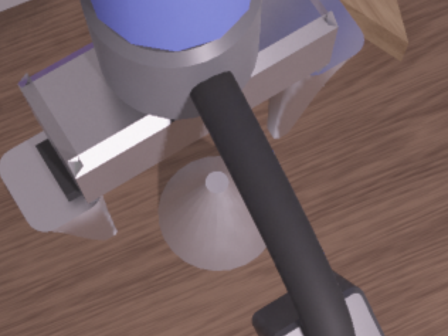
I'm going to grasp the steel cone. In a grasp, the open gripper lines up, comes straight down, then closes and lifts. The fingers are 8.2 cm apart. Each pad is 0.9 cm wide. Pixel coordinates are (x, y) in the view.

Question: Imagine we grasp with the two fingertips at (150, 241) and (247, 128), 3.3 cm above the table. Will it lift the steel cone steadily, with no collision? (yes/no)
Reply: no
